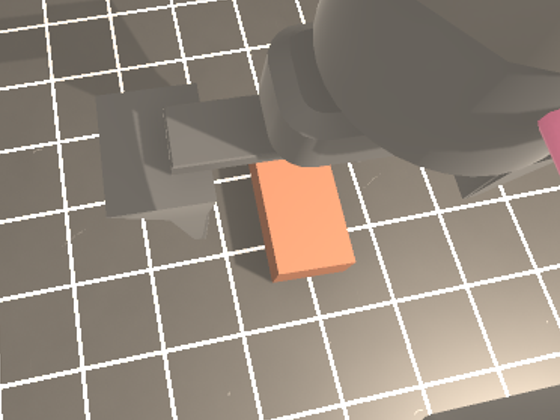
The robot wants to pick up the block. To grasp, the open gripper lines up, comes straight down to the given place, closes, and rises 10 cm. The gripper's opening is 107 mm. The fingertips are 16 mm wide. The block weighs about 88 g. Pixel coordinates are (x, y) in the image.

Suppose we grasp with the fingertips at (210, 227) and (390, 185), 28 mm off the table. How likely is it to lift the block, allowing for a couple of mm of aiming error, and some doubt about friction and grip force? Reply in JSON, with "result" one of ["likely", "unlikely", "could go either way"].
{"result": "could go either way"}
